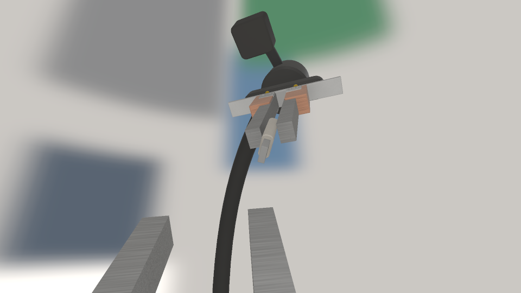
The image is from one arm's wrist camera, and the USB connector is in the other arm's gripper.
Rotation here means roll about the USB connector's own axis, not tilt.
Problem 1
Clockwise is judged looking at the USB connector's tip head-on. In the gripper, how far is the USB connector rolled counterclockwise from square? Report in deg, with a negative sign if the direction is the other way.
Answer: -27.4
